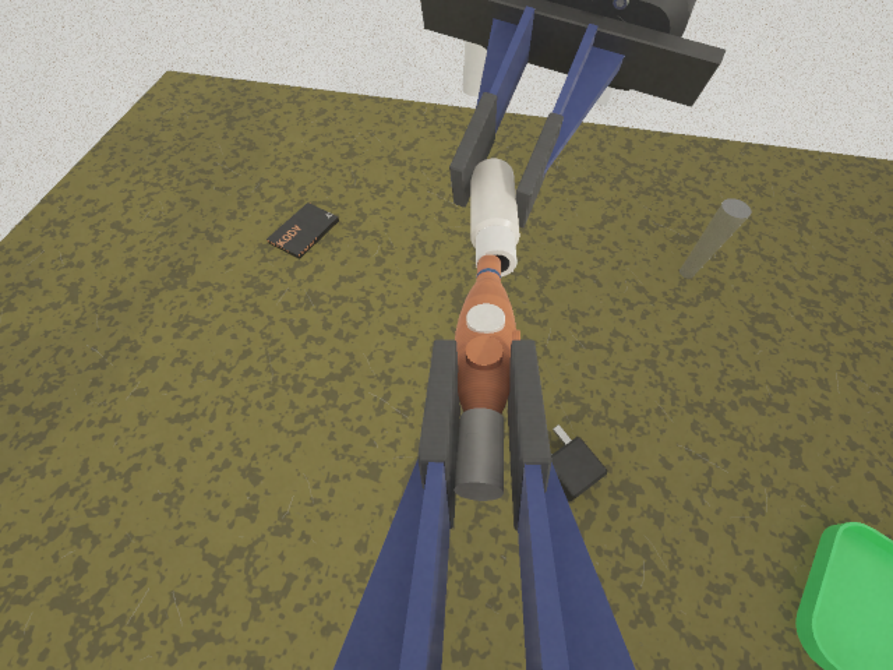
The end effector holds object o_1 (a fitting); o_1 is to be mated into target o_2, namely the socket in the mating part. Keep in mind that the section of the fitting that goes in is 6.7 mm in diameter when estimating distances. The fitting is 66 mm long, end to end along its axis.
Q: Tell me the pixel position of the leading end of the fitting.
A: [489, 263]
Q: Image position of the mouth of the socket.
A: [496, 264]
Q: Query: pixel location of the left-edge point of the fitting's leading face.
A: [477, 263]
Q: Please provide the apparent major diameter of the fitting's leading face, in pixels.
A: 23
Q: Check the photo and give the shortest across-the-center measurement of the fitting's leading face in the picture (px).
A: 18
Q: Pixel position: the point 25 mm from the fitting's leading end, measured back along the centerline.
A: [486, 328]
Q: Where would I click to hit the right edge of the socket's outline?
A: [509, 263]
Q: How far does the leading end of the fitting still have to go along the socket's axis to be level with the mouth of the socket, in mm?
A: 3.2 mm
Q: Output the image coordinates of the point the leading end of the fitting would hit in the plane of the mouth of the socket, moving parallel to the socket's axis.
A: [489, 255]
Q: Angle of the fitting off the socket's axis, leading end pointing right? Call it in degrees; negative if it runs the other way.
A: 3
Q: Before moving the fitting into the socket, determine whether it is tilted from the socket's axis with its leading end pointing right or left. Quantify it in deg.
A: 3 deg right
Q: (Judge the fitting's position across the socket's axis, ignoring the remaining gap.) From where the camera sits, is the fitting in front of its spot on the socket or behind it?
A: in front
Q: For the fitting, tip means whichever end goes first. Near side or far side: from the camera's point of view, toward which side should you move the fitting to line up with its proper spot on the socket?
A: Far side
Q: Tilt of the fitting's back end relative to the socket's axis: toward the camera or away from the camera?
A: toward
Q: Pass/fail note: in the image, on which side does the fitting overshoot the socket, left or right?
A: Left
